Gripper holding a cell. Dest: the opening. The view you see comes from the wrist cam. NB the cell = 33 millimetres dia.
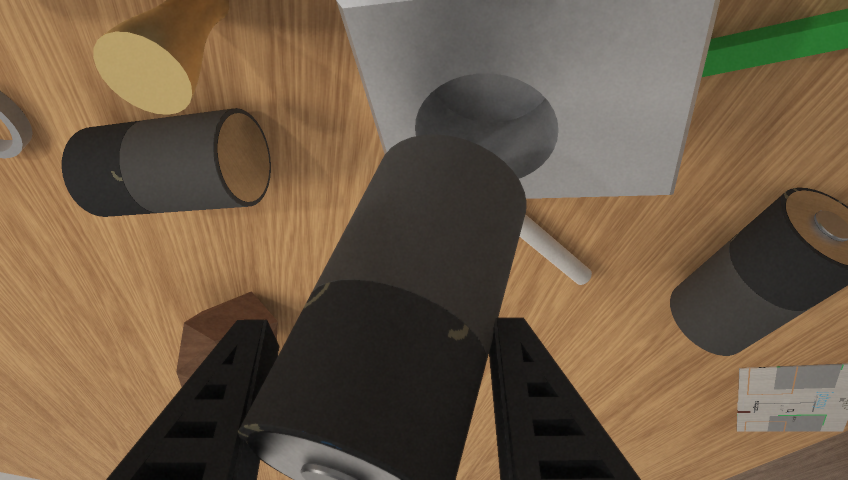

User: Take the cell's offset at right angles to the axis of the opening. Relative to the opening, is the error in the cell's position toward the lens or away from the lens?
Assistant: Away from the lens
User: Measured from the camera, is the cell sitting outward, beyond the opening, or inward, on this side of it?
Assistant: Outward
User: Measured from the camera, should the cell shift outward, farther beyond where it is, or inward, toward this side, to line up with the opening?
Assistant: Inward
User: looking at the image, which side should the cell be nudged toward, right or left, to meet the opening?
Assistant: right
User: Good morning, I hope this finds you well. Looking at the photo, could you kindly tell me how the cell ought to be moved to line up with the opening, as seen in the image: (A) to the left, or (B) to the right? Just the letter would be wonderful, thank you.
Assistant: B
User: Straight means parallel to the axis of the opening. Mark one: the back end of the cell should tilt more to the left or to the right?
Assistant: right
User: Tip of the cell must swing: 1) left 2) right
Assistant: 1
